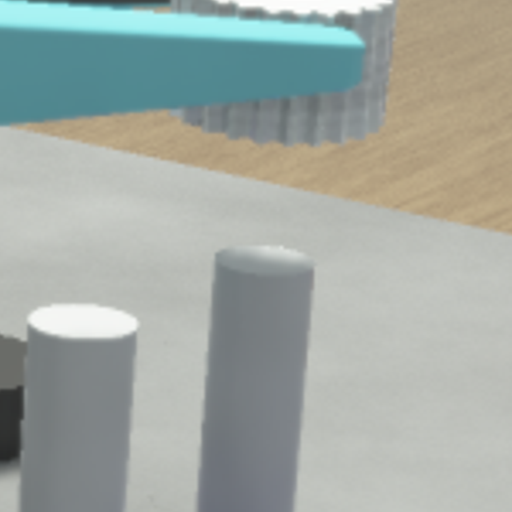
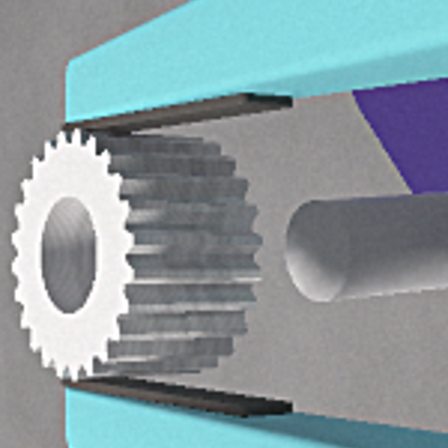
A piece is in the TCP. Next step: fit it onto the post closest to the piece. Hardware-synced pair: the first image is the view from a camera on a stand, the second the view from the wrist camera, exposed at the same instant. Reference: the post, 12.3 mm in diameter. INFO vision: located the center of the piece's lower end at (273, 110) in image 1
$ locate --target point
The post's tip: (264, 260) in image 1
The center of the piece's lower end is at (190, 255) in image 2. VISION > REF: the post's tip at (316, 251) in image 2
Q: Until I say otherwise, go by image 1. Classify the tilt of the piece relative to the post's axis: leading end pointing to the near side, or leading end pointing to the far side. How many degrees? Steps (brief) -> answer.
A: If it were straight, the piece would be seen about 76° from end-on
It's seen about 73° from end-on
Its back end leans 76 - 73 = 3° to the near side, so its leading end points to the far side
Answer: 3° to the far side
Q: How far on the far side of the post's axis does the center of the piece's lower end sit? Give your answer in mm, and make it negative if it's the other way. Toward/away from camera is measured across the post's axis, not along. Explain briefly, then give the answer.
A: Image 1: leading end at (273, 110), post at (264, 260)
Image 2: leading end at (190, 255), post at (316, 251)
Let g be the gap along the axis, d the offset away from image 1's camera, and s the offset to the right in image 1
s ≈ -0.4 mm
In image 1 it looks 17.8 mm out along the axis: 0.96 g + 0.28 d = 17.8
In image 2 it looks -0.8 mm across the axis (down is positive): 0.93 d - 0.36 s = -0.8
Solving: g = 18.8 mm, d = -1.0 mm
Answer: -1.0
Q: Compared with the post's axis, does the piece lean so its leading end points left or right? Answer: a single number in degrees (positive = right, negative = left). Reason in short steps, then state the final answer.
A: Leading end at (273, 110)
10 mm back along its center line: (281, 30)
If it were straight, that would be at (279, 28)
The difference has a component of 1.8 px right
At about 8.47 px/mm, that's 1.8 / 8.47 = 0.2 mm
Its back end leans asin(0.2 / 10) = 1° that way, so its leading end points left
Answer: -1
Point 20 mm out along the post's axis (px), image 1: (277, 100)
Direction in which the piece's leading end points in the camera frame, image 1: [-0.08, 0.92, 0.37]
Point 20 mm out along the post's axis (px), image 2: (179, 263)
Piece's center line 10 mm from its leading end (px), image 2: (115, 255)
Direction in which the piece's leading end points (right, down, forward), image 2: [0.85, 0.00, 0.53]
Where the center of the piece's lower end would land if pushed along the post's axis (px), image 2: (320, 244)
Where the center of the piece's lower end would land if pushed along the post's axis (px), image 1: (261, 262)
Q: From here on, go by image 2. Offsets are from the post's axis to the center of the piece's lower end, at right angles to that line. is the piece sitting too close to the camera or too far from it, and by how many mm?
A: too close to the camera, 0.7 mm
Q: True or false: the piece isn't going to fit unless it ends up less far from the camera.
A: False
